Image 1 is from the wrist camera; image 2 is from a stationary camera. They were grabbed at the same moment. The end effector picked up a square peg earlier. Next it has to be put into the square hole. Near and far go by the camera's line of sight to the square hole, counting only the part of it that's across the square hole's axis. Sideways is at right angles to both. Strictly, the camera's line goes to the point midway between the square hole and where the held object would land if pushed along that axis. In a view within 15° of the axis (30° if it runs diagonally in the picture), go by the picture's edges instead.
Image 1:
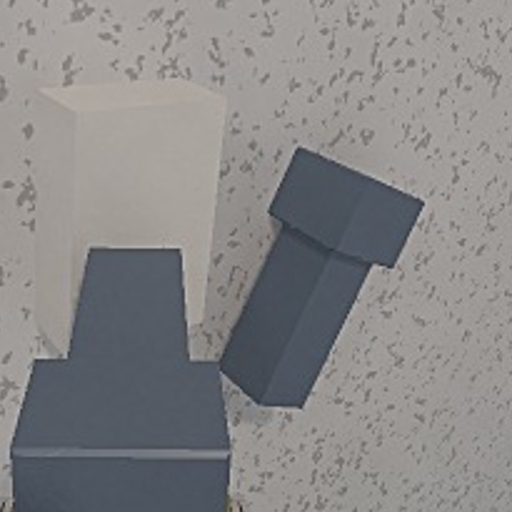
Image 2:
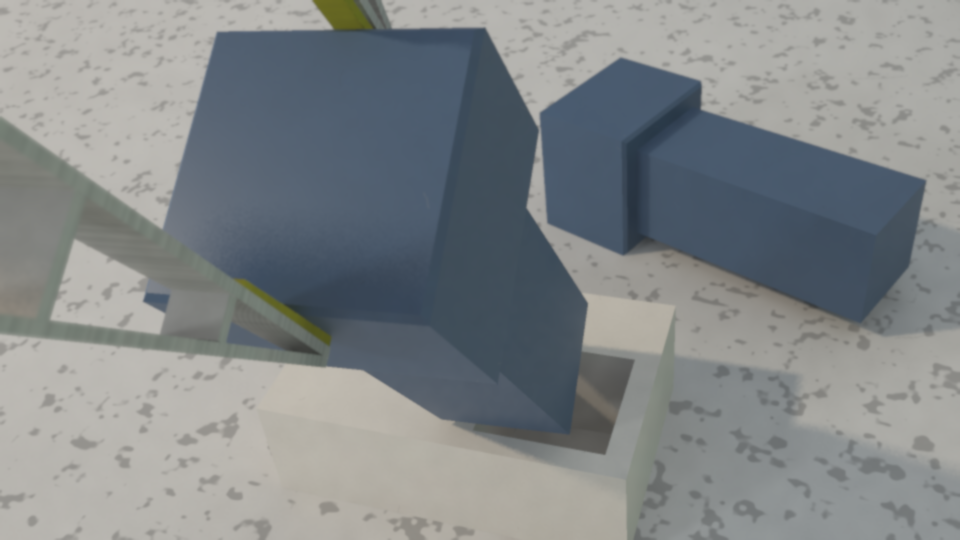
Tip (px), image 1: [135, 289]
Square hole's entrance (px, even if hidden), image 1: [123, 294]
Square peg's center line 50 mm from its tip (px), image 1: [129, 379]
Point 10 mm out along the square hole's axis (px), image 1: [138, 309]
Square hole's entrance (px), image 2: [555, 394]
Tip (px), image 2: [514, 361]
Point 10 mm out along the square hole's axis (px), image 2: [553, 361]
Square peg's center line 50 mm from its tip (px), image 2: [440, 289]
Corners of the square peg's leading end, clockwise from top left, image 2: [463, 294], [588, 303], [569, 434], [441, 419]
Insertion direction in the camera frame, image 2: [0.10, 0.78, 0.62]
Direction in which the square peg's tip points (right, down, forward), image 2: [0.29, 0.33, 0.90]
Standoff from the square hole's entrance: 10.5 mm
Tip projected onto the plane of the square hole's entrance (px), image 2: [518, 395]
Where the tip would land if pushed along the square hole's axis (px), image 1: [118, 275]
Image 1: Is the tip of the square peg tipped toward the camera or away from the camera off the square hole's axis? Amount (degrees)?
Away, 25 degrees
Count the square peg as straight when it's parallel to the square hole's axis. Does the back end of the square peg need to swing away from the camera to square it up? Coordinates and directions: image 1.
Yes
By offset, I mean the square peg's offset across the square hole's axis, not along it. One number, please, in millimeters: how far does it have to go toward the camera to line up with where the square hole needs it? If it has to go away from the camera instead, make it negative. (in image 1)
-7.6 mm
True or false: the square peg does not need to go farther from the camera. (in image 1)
False
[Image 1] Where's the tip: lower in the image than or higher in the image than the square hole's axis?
Higher
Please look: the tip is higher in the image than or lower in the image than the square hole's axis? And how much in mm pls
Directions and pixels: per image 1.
Higher, 3.8 mm
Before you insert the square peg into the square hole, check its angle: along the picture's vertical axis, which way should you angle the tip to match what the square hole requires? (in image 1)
Down
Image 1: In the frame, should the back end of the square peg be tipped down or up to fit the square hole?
up
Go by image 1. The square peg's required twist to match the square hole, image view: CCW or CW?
CW
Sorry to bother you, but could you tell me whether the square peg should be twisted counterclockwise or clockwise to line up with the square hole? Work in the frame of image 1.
Clockwise
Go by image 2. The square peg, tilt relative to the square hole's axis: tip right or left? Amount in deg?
Right, 13 degrees
